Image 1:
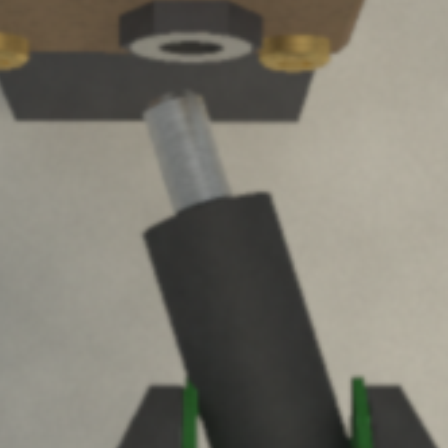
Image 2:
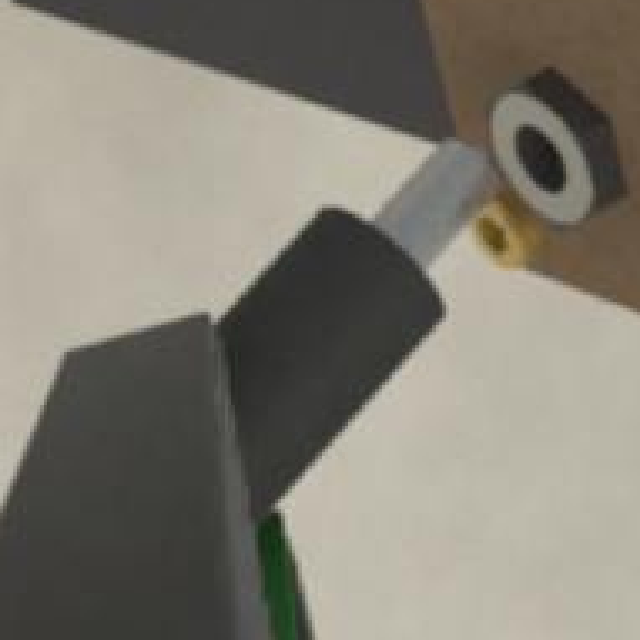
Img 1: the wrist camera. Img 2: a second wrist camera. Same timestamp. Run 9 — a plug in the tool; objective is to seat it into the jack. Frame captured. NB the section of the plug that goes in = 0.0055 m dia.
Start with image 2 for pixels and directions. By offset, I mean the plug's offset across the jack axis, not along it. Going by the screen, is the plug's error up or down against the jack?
The error is up on the screen.
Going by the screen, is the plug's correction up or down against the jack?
The correction is down on the screen.
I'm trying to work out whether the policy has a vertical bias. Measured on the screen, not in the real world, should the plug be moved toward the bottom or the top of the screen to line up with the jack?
Bottom
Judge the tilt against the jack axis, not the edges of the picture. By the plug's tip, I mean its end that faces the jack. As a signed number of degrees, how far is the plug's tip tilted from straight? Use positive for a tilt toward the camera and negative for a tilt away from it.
+8°
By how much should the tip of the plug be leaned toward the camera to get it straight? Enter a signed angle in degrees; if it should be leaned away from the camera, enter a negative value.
-8°
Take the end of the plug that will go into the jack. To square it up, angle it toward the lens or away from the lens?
Away from the lens
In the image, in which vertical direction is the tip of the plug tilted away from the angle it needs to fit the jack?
Up
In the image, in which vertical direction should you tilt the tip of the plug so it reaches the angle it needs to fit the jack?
Down
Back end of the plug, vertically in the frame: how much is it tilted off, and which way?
16°, down
